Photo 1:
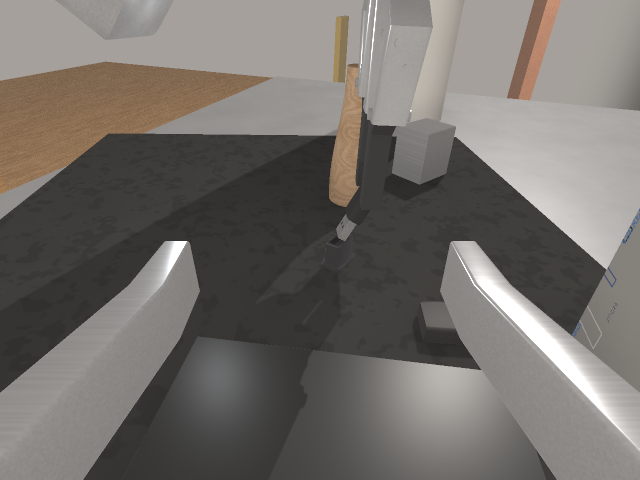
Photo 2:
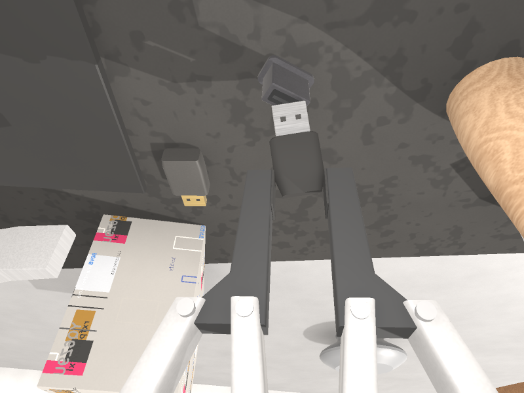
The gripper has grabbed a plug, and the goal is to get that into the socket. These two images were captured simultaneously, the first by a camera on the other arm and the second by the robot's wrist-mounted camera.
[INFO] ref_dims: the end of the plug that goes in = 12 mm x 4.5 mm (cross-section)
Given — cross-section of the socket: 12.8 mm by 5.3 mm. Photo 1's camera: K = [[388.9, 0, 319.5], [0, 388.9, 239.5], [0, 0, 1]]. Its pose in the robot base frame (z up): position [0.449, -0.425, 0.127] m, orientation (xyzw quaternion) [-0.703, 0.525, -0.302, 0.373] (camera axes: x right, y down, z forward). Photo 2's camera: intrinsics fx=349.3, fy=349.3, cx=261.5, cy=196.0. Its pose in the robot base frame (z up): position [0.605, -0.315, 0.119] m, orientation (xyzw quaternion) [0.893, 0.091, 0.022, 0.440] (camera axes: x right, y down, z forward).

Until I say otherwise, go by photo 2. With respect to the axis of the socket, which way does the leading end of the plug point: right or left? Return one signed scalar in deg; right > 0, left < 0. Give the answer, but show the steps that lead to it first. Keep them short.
Leading end at (288, 105)
30 mm back along its center line: (301, 187)
If it were straight, that would be at (288, 167)
The difference has a component of 13.2 px right
At about 3.11 px/mm, that's 13.2 / 3.11 = 4.2 mm
Its tail end leans asin(4.2 / 30) = 8° that way, so its leading end points left
Final answer: -8
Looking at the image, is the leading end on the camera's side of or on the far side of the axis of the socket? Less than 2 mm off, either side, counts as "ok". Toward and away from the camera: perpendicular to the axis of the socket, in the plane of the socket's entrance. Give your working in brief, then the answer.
Photo 2: leading end at (288, 105), socket at (285, 101)
Photo 1: leading end at (340, 235), socket at (339, 238)
Let g be the gap along the axis, d the offset away from photo 2's camera, and s the offset to the right in photo 2
s ≈ 0.9 mm
In photo 2 it looks 1.4 mm out along the axis: 0.6 g + 0.8 d = 1.4
In photo 1 it looks 2.0 mm out along the axis: 0.85 g + 0.03 d + 0.53 s = 2.0
Solving: g = 1.8 mm, d = 0.4 mm
Final answer: ok
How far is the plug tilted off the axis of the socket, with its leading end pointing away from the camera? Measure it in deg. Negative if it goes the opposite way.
-28
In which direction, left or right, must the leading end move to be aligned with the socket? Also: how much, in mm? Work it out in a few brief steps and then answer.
Leading end at (288, 105), socket at (285, 101)
Gap along the axis ≈ 1.8 mm
Pushed straight in, it lands at (288, 102)
Its miss has a component of 2.4 px right
Scale that way ≈ 2.79 px/mm
Offset = 2.4 / 2.79 = 0.9 mm
Final answer: 0.9 mm left
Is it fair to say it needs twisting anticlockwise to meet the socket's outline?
No
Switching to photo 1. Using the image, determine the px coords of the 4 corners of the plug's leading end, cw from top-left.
(335, 228), (342, 232), (345, 241), (337, 238)
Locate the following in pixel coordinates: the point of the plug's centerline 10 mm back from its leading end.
(350, 220)
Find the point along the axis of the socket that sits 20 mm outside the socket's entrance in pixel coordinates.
(341, 205)
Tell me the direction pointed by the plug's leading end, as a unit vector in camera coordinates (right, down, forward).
[-0.50, 0.79, 0.35]
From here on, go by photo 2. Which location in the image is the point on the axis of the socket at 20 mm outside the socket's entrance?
(285, 140)
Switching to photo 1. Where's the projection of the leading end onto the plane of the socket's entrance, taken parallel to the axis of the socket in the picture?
(340, 238)
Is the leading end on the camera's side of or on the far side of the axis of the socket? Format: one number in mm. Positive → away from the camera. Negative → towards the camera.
0.9
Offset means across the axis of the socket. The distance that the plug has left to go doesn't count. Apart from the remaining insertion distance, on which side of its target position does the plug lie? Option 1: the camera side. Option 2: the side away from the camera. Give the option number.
2
